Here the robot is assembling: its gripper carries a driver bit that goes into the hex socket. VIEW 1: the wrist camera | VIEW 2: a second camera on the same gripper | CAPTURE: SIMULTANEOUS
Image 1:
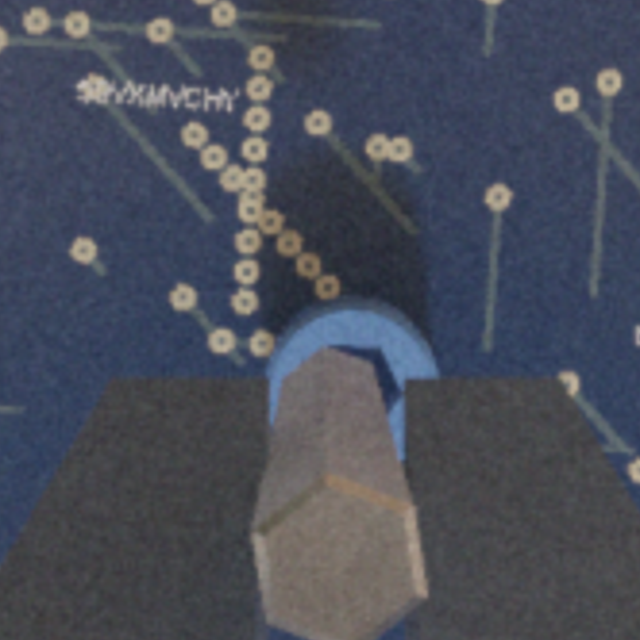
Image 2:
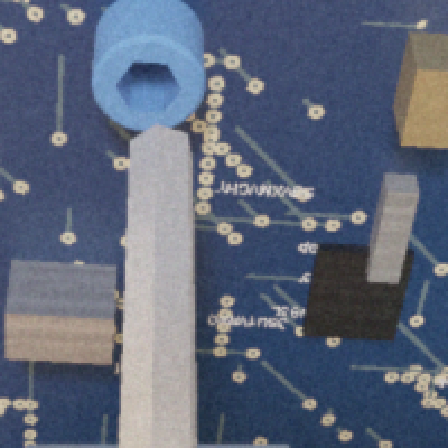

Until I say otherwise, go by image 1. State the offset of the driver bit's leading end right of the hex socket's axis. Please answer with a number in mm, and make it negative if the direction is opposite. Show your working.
Tip at (331, 396), hex socket at (351, 390)
Gap along the axis ≈ 7.6 mm
Pushed straight in, it lands at (331, 381)
Its miss has a component of 20.7 px left
Scale that way ≈ 19.76 px/mm
Offset = 20.7 / 19.76 = 1.0 mm
Final answer: -1.0

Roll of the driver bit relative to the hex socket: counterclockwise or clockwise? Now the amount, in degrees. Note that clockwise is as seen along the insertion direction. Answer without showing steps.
17 degrees clockwise

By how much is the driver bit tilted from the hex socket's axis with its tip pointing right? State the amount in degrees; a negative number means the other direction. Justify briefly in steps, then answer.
Tip at (331, 396)
50 mm back along its center line: (338, 543)
If it were straight, that would be at (334, 573)
The difference has a component of 4.5 px right
At about 35.78 px/mm, that's 4.5 / 35.78 = 0.1 mm
Its rear end leans asin(0.1 / 50) = 0° that way
Final answer: 0

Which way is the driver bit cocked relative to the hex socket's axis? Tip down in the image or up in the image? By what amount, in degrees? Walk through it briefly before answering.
Tip at (331, 396)
50 mm back along its center line: (338, 543)
If it were straight, that would be at (334, 573)
The difference has a component of 29.6 px up in the image
At about 35.34 px/mm, that's 29.6 / 35.34 = 0.8 mm
Its rear end leans asin(0.8 / 50) = 1° that way, so its tip points down in the image
Final answer: 1 degree down

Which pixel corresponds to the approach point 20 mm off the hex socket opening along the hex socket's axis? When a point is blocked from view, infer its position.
(356, 435)

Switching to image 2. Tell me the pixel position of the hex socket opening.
(148, 87)

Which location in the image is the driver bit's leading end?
(161, 148)

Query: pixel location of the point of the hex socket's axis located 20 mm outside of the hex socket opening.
(145, 247)

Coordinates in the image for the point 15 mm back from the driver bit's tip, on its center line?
(160, 280)

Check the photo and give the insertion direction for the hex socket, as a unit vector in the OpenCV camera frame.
[0.00, -0.69, 0.72]

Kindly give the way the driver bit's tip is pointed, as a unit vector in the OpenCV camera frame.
[0.00, -0.70, 0.71]

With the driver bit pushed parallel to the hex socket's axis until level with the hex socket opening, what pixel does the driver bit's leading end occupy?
(161, 92)
